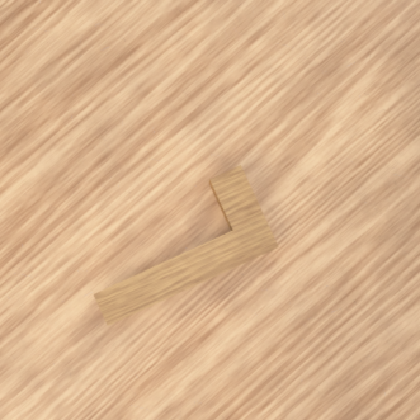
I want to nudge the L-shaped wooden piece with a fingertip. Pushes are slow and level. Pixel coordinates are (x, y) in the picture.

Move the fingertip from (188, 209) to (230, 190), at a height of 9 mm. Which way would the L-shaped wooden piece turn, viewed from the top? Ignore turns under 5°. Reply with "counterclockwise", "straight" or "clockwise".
clockwise
